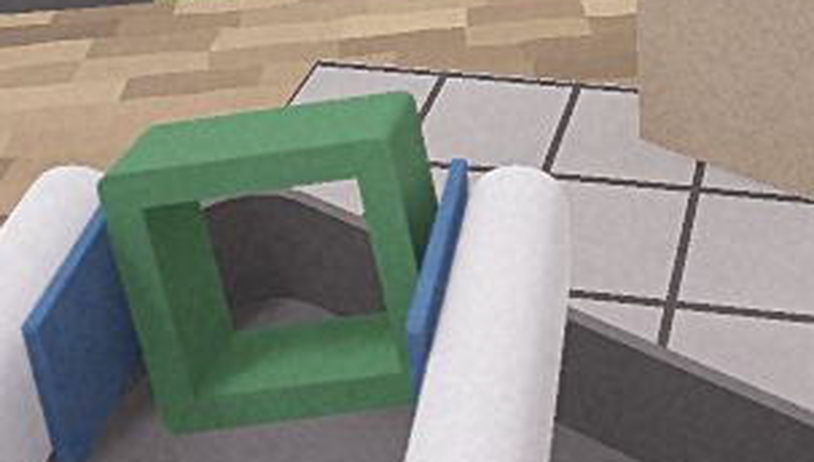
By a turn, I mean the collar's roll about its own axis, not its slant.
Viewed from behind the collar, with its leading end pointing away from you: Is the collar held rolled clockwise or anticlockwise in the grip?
anticlockwise
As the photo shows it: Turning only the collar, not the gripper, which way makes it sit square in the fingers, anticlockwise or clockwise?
clockwise
